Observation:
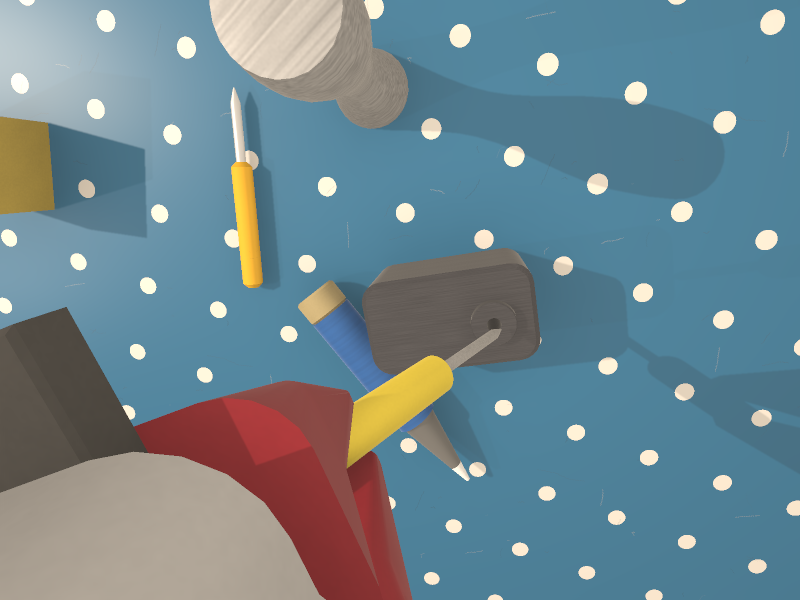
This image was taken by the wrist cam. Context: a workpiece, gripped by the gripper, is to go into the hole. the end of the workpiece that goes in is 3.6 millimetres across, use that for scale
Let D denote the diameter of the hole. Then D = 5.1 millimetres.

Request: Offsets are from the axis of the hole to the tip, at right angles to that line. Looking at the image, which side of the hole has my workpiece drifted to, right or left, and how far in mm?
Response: Right, 2.0 mm

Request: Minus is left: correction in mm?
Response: -2.0 mm

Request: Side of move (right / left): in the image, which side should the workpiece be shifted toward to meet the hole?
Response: Left

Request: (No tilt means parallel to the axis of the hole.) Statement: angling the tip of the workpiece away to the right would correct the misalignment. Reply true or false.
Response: false

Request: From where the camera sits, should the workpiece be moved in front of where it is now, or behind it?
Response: in front
